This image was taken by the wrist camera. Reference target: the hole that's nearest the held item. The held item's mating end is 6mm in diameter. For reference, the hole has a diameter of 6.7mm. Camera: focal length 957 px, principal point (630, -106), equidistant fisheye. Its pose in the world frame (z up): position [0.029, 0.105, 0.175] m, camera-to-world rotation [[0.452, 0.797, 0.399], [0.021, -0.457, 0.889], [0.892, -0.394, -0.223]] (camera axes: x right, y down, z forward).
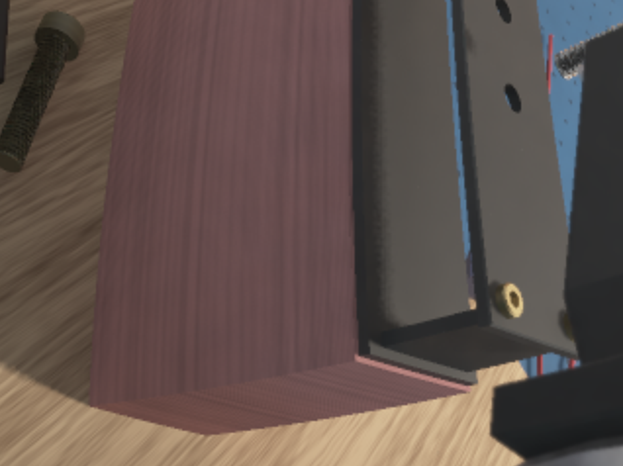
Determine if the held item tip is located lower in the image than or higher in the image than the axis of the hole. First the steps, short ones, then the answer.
Tip at (561, 67), hole at (512, 98)
Gap along the axis ≈ 12.2 mm
Pushed straight in, it lands at (510, 86)
Its miss has a component of 11.6 px toward the top of the picture
Scale that way ≈ 4.78 px/mm
Offset = 11.6 / 4.78 = 2.4 mm
Answer: higher

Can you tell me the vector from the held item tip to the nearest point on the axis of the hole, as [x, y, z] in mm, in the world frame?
[1.6, -2.0, 0.0]

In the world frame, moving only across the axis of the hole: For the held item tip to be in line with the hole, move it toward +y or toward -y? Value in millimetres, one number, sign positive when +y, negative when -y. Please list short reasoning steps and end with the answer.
Move toward the bottom of the picture ≈ 2.4 mm, along [0.84, -0.54, 0.00]
Move away from the viewer ≈ -0.8 mm, along [0.54, 0.84, 0.00]
y: 2.4 × -0.54 + -0.8 × 0.84 = -2.0 mm
Answer: -2.0

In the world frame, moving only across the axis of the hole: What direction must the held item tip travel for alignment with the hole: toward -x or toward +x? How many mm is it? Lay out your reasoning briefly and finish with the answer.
Move toward the bottom of the picture ≈ 2.4 mm, along [0.84, -0.54, 0.00]
Move away from the viewer ≈ -0.8 mm, along [0.54, 0.84, 0.00]
x: 2.4 × 0.84 + -0.8 × 0.54 = 1.6 mm
Answer: +x, 1.6 mm

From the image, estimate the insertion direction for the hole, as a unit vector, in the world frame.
[0.00, 0.00, -1.00]
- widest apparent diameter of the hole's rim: 32 px
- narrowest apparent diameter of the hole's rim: 13 px
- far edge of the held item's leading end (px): (565, 65)
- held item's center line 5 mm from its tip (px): (581, 57)
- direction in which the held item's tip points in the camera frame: [-0.86, 0.46, 0.21]
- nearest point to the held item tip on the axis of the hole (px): (564, 78)
